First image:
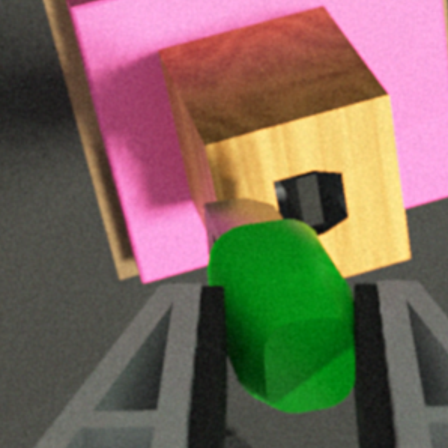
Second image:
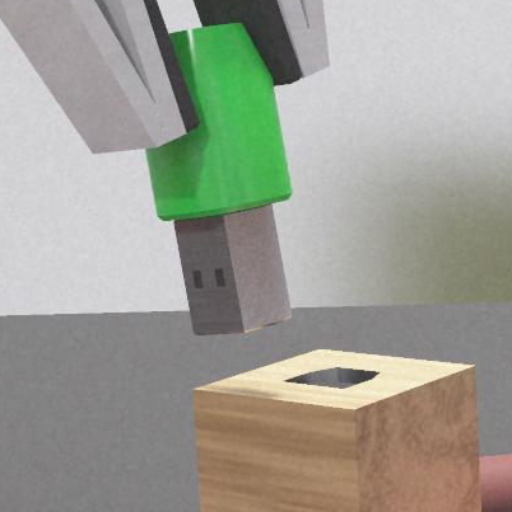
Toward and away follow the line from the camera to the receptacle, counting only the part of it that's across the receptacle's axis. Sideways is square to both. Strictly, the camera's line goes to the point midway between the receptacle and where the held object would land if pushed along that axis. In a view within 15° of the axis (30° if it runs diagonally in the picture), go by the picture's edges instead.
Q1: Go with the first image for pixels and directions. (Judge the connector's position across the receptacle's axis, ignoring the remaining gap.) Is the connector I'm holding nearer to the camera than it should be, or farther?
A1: It's nearer than it should be.
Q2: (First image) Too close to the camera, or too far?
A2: Too close.
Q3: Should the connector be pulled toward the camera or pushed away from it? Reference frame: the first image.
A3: pushed
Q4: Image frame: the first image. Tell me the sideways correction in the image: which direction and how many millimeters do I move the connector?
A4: Right, 8.2 mm
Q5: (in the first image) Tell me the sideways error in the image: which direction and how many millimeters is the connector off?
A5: Left, 8.2 mm
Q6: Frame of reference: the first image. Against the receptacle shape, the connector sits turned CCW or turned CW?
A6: CW
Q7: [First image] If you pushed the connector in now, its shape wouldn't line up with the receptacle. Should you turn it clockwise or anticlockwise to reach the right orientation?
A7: Turn it anticlockwise.
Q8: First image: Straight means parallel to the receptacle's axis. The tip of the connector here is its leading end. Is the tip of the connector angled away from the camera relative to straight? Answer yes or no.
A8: yes
